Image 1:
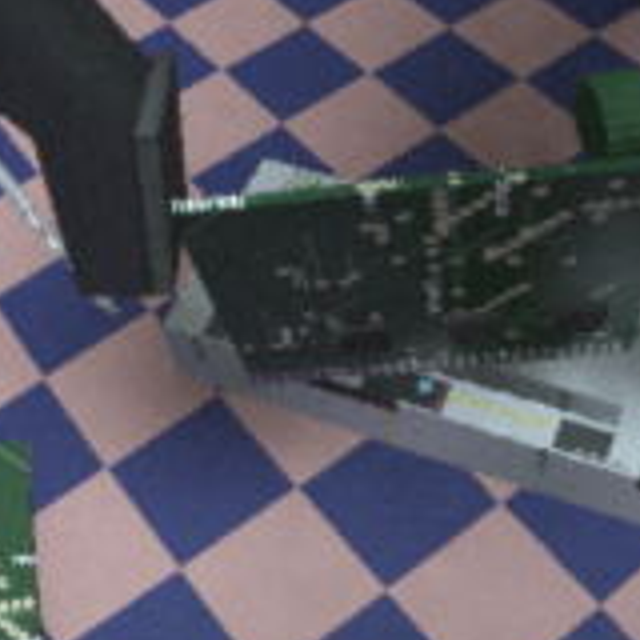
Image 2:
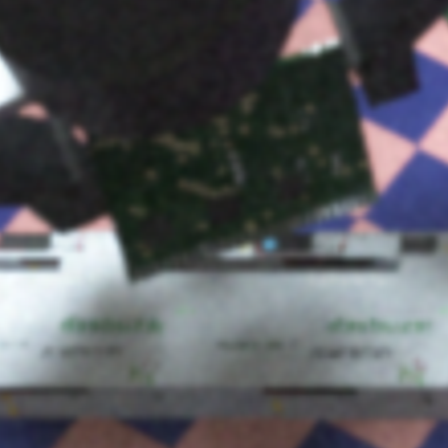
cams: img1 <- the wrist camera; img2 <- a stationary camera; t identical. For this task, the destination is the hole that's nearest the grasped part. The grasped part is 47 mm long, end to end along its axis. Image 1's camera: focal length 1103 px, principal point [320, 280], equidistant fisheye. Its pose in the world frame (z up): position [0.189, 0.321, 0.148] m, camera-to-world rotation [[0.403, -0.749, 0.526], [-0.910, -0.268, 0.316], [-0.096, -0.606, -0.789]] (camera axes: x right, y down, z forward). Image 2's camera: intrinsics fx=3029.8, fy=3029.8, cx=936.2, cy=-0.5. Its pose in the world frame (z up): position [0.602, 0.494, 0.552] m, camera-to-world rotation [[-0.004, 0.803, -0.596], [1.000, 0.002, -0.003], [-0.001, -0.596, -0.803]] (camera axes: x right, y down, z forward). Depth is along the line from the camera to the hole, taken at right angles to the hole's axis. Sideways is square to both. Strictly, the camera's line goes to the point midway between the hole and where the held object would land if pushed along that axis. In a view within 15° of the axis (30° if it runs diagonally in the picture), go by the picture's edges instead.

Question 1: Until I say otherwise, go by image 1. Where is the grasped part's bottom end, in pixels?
[441, 364]
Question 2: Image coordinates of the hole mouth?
[436, 361]
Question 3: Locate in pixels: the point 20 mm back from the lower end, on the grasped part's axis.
[434, 300]
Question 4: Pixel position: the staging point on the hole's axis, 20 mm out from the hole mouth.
[435, 277]
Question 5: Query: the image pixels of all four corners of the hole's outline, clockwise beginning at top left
[270, 299], [623, 406], [616, 428], [260, 318]
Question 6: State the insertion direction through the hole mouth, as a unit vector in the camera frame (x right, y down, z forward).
[0.10, 0.61, 0.79]
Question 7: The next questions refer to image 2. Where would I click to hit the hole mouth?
[266, 265]
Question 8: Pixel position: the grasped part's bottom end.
[255, 241]
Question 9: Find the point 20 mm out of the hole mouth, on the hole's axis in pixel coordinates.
[249, 213]
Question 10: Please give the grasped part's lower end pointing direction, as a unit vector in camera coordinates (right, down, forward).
[0.03, 0.72, 0.69]
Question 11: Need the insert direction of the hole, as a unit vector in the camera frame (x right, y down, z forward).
[0.00, 0.60, 0.80]
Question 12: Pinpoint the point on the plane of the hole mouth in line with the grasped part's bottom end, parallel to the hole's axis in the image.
[259, 252]
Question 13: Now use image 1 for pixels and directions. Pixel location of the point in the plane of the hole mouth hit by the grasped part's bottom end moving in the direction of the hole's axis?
[441, 382]
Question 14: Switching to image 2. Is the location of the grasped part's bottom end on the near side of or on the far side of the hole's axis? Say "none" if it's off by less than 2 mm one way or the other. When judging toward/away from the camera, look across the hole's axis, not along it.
Far side
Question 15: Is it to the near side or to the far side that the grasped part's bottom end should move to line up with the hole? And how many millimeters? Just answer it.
3.5 mm to the near side
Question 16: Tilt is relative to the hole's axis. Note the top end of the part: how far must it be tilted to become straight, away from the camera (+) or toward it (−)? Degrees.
-9.6°
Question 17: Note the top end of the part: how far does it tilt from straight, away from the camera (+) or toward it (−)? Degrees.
9.6°
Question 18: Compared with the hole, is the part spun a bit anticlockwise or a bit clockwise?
anticlockwise
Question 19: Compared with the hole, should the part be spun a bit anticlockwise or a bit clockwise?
clockwise
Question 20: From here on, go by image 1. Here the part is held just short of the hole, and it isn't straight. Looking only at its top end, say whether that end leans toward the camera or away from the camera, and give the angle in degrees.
Toward the camera, 9.6°
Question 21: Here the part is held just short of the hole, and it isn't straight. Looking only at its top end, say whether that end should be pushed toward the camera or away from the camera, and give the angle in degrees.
Away from the camera, 9.6°
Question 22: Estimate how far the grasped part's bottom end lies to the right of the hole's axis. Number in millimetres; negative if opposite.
+0.6
